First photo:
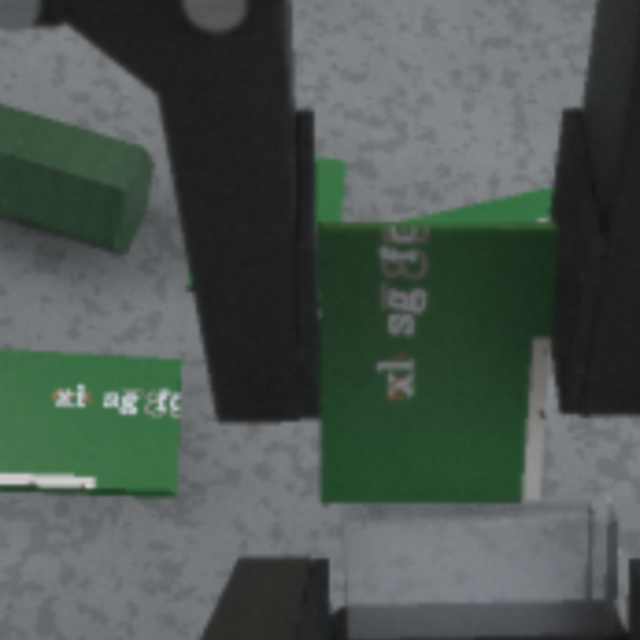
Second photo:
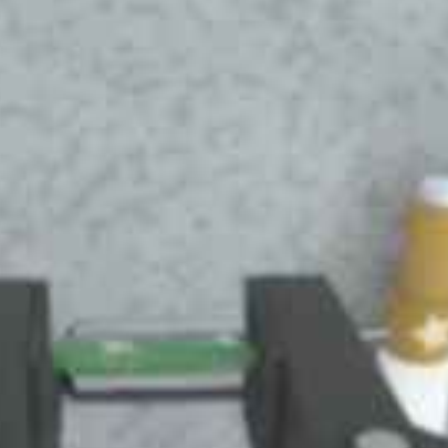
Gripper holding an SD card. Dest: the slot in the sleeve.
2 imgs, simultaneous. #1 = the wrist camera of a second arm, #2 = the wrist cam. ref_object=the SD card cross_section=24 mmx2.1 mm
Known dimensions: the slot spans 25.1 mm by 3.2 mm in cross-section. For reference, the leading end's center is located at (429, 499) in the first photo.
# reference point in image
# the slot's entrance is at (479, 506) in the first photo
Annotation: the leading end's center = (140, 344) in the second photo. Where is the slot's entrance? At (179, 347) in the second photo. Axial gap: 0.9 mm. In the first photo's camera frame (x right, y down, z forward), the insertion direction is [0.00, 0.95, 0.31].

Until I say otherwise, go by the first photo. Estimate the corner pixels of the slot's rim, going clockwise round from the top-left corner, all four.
(365, 504), (589, 499), (594, 509), (365, 514)

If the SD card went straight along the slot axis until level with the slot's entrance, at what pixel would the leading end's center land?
(429, 506)

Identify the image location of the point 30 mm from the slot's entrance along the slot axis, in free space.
(482, 237)

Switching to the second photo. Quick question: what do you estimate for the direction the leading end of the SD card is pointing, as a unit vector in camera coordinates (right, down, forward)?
[-0.02, 0.08, 1.00]

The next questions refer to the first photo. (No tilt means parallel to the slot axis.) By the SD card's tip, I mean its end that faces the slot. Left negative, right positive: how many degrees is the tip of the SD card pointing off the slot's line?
-1.7°

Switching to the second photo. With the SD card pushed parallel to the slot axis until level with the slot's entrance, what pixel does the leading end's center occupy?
(140, 345)

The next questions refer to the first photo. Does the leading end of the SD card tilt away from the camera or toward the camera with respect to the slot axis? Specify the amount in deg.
Away, 10.5°

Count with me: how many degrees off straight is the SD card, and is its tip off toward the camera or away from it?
10.5 degrees, away from the camera.

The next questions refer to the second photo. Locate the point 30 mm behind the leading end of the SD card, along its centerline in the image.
(151, 357)

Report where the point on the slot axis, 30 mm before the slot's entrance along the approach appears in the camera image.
(192, 313)

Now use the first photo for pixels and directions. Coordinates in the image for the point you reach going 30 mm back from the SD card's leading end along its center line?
(438, 243)
